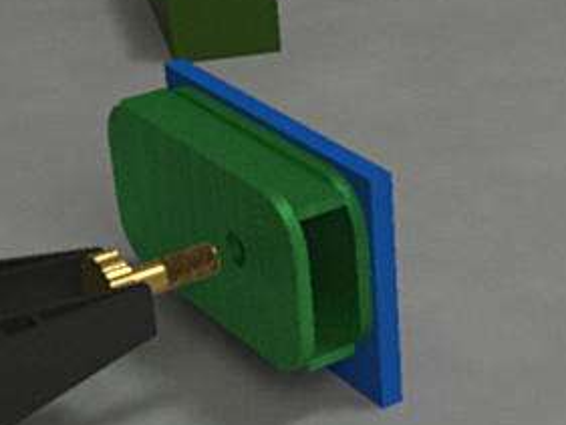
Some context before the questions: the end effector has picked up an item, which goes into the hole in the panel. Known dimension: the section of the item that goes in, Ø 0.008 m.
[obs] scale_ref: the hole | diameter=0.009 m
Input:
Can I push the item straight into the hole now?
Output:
Yes. It's lined up and straight, so push it straight in.
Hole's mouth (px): (235, 249)
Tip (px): (211, 257)
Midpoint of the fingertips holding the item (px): (128, 289)
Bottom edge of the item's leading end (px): (217, 273)
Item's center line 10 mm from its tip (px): (174, 270)
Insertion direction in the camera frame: [0.79, -0.32, 0.52]
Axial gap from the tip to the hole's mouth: 6.5 mm
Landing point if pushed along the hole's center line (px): (235, 249)
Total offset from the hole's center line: 0.0 mm
